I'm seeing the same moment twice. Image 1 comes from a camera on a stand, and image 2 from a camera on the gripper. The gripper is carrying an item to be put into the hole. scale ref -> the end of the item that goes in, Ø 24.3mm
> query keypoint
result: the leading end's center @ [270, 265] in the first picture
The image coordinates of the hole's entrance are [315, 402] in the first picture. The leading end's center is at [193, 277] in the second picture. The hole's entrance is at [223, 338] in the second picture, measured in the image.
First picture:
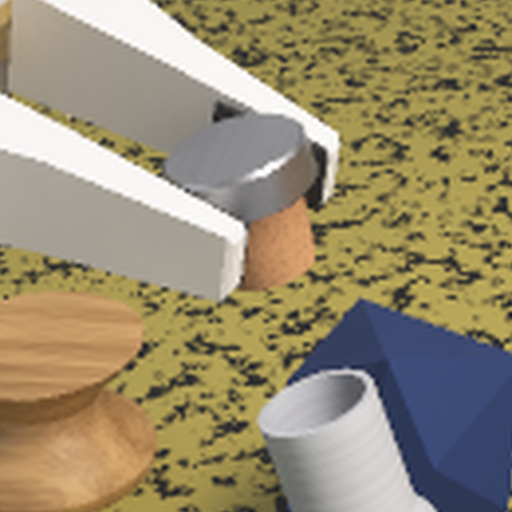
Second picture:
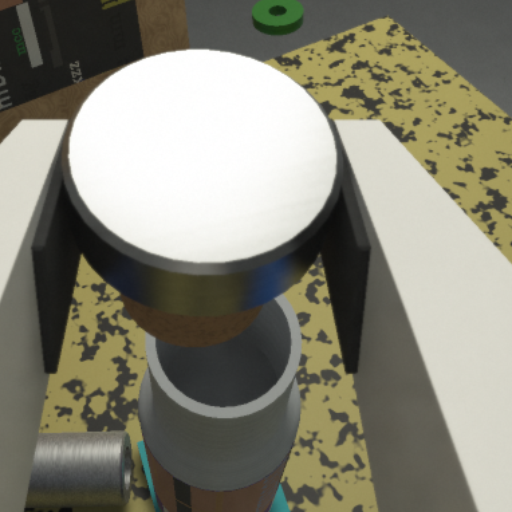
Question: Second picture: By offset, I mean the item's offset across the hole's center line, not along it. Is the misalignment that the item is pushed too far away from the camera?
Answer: No
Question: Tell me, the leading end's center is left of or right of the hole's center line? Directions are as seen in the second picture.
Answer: Left
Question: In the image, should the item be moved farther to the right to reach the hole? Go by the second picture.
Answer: Yes
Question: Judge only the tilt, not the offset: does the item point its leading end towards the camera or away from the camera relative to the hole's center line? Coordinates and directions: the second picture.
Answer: Towards
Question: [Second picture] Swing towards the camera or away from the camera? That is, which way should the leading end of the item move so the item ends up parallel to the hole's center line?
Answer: Away
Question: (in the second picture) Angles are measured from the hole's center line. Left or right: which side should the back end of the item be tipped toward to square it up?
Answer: Left
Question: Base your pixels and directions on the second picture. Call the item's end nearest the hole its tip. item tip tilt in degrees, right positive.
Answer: -3
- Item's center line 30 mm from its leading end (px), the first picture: [234, 154]
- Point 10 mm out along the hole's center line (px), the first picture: [302, 366]
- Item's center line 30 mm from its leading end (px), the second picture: [202, 155]
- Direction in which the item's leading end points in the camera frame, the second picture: [-0.05, 0.62, 0.78]
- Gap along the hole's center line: 34.2 mm
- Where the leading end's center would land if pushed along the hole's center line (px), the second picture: [194, 355]
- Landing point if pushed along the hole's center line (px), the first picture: [316, 390]
